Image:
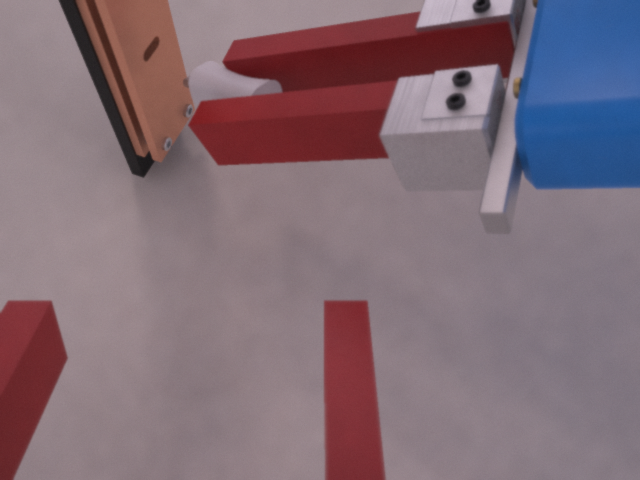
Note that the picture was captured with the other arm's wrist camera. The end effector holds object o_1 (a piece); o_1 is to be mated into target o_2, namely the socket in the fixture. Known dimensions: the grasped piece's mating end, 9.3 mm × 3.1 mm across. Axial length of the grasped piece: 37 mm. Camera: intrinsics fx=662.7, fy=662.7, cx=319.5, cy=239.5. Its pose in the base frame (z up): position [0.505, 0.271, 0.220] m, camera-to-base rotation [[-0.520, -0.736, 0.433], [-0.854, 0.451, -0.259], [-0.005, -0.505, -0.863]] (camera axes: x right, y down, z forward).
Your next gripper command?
Swing the piece's back end 24 degrees to the far side, pivoting on its tip. Twist it 14 degrees counterclockwise, as seen from its back end. Move the piece 5.6 mm toward the top of the picture and 10.3 mm to the near side. Then push it straight in.
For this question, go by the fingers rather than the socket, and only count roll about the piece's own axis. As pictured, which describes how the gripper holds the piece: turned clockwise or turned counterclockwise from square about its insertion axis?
It's held turned clockwise from square.
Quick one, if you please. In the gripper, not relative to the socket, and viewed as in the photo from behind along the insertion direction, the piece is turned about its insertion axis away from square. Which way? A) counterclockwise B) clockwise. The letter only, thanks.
B
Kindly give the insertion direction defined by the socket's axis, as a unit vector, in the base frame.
[0.80, 0.60, 0.00]
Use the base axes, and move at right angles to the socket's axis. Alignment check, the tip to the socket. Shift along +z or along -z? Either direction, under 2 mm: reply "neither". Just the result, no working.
+z
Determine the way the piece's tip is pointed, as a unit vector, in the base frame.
[0.89, 0.34, -0.30]
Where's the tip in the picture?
[192, 78]
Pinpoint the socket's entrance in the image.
[151, 48]
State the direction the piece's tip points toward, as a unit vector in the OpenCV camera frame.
[-0.75, -0.35, 0.56]
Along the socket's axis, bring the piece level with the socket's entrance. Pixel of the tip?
[161, 69]
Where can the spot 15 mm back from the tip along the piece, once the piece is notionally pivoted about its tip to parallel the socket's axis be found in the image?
[231, 90]
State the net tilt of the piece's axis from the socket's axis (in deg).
24
